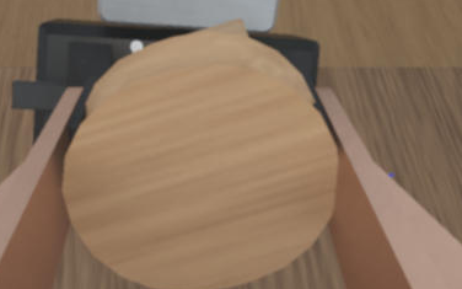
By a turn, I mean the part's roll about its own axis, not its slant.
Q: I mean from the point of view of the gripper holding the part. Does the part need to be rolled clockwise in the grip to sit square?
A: yes

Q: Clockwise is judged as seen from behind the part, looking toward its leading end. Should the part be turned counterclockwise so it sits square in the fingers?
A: no

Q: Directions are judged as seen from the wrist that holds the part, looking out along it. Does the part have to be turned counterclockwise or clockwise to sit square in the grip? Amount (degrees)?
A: 18.2 deg clockwise

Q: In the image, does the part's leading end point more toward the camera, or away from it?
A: away

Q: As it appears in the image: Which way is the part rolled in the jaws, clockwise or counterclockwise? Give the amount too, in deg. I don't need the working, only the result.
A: 18.2 deg counterclockwise
